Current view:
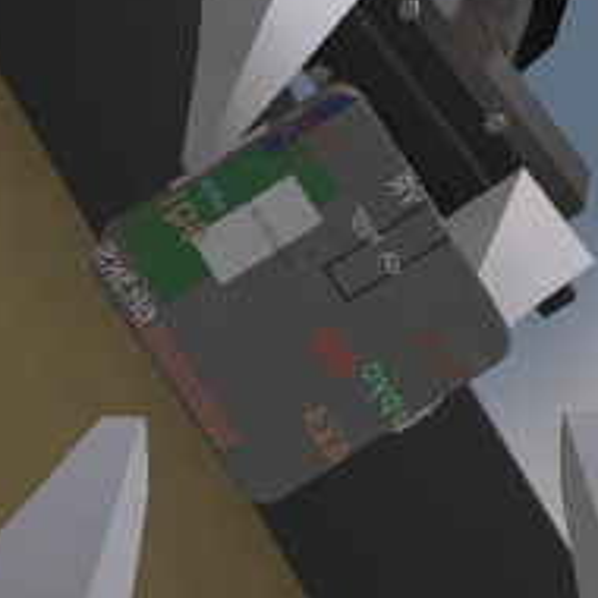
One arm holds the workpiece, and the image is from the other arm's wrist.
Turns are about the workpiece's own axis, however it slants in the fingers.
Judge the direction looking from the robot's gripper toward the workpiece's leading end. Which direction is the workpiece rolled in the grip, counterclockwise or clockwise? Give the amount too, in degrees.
Counterclockwise, 5 deg
